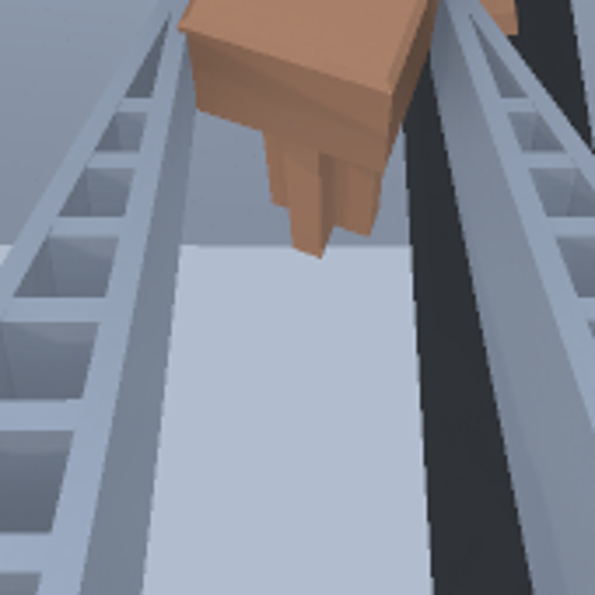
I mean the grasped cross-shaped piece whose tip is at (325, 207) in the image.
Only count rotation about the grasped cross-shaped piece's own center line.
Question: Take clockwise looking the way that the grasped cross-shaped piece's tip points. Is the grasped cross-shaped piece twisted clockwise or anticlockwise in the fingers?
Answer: clockwise
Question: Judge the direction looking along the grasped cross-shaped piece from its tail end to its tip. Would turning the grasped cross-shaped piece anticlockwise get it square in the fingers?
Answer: yes
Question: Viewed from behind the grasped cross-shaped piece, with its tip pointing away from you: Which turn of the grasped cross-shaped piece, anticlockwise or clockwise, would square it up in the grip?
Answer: anticlockwise
